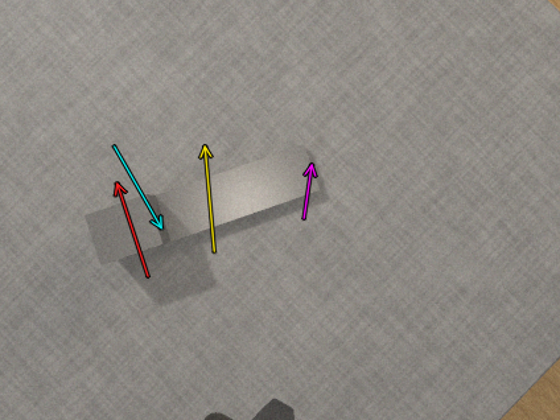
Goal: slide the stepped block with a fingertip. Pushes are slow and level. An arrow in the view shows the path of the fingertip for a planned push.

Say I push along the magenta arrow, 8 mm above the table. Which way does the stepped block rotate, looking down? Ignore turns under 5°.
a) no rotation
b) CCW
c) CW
b
